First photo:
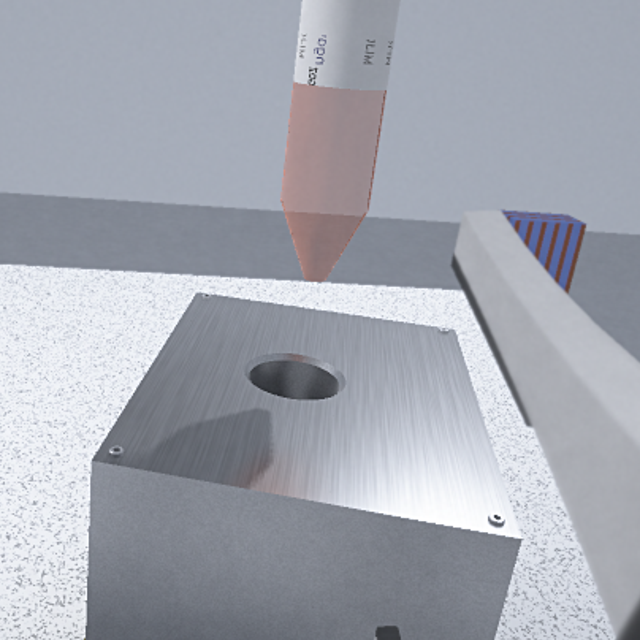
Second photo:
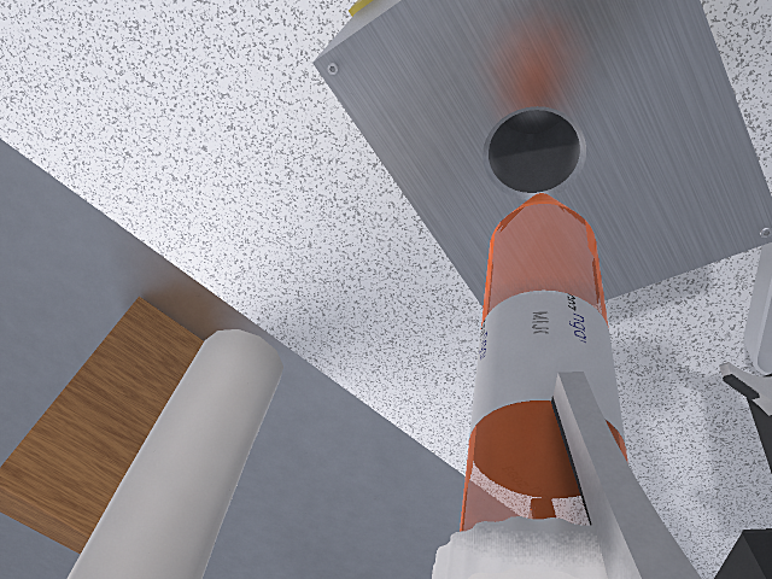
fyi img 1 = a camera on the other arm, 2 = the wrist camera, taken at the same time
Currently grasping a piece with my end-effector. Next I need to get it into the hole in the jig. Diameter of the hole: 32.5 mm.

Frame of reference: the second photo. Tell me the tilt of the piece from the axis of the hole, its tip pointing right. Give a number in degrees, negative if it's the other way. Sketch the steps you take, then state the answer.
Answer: Tip at (541, 203)
50 mm back along its center line: (542, 302)
If it were straight, that would be at (544, 302)
The difference has a component of 2.0 px left
At about 4.16 px/mm, that's 2.0 / 4.16 = 0.5 mm
Its tail end leans asin(0.5 / 50) = 1° that way, so its tip points right
Answer: 1
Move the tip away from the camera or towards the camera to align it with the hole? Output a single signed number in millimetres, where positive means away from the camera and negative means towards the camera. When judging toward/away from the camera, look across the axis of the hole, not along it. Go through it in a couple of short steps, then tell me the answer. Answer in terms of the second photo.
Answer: The second photo: tip at (541, 203), hole at (533, 155)
The first photo: tip at (314, 278), hole at (294, 375)
Let g be the gap along the axis, d the offset away from the second photo's camera, and s the offset to the right in the second photo
s ≈ 2.0 mm
In the second photo it looks 14.7 mm out along the axis: 0.42 g + 0.91 d - 0.01 s = 14.7
In the first photo it looks 33.2 mm out along the axis: 0.9 g - 0.39 d - 0.19 s = 33.2
Solving: g = 36.9 mm, d = -0.9 mm
Answer: 0.9
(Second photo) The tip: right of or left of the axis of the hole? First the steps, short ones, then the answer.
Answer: Tip at (541, 203), hole at (533, 155)
Gap along the axis ≈ 37.0 mm
Pushed straight in, it lands at (539, 152)
Its miss has a component of 5.8 px right
Scale that way ≈ 2.87 px/mm
Offset = 5.8 / 2.87 = 2.0 mm
Answer: Right
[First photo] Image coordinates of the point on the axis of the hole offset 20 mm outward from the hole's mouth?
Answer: (301, 323)
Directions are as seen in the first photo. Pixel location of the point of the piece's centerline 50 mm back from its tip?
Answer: (334, 130)
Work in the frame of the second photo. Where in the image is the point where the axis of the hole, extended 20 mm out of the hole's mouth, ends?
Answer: (534, 181)
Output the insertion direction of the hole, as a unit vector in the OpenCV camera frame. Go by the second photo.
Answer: [0.18, -0.60, 0.78]
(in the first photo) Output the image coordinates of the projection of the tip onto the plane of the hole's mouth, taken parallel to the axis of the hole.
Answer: (301, 376)
